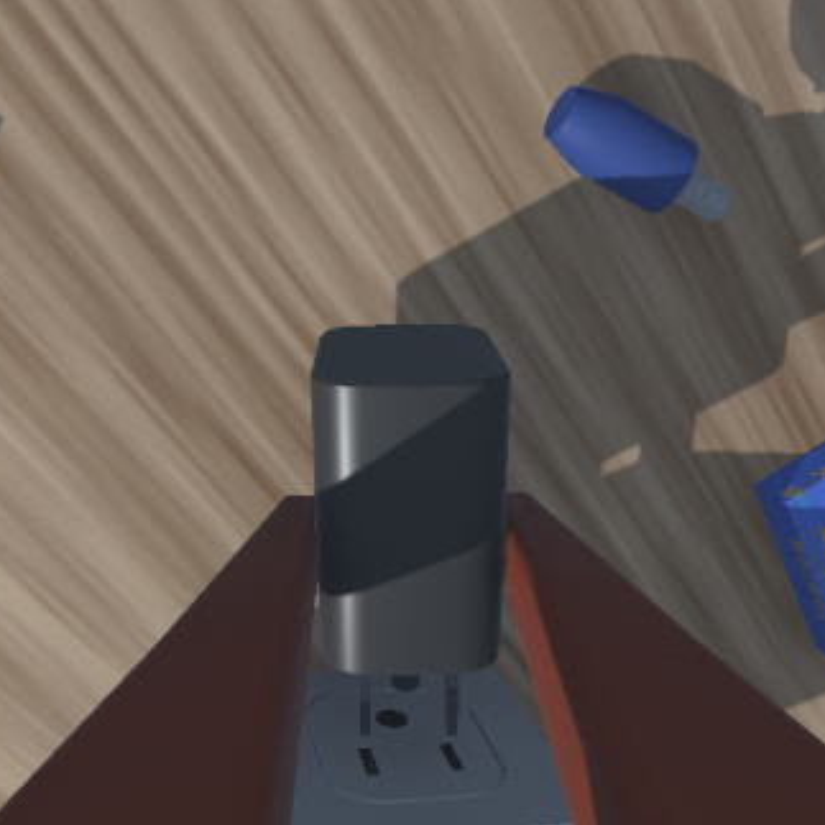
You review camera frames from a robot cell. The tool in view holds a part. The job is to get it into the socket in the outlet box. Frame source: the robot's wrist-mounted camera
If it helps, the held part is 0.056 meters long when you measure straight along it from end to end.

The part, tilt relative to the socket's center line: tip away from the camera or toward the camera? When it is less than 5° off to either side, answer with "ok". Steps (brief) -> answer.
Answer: If it were straight, the part would be seen about 59° from end-on
It's seen about 57° from end-on
Its rear end leans 59 - 57 = 2° toward the camera, so its tip points away from the camera
Final answer: ok

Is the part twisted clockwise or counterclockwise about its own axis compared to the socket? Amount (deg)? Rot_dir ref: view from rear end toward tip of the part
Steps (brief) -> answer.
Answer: Across its tip, its midline runs from (361, 706) to (452, 705)
Matched to the socket, that would run from (362, 712) to (450, 699)
So it's rolled about 13° clockwise
Final answer: 13° clockwise

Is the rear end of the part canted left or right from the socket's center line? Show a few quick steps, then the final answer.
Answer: Tip at (406, 705)
50 mm back along its center line: (407, 390)
If it were straight, that would be at (444, 389)
The difference has a component of 37.0 px left
At about 7.33 px/mm, that's 37.0 / 7.33 = 5.0 mm
Its rear end leans asin(5.0 / 50) = 6° that way, so its tip points right
Final answer: left

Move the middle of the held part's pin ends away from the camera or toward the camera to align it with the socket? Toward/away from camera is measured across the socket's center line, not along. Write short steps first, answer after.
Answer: Tip at (406, 705), socket at (401, 739)
Gap along the axis ≈ 3.3 mm
Pushed straight in, it lands at (404, 724)
Its miss has a component of 15.3 px away from the camera
Scale that way ≈ 3.54 px/mm
Offset = 15.3 / 3.54 = 4.3 mm
Final answer: toward
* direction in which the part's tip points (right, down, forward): [0.02, 0.93, 0.37]
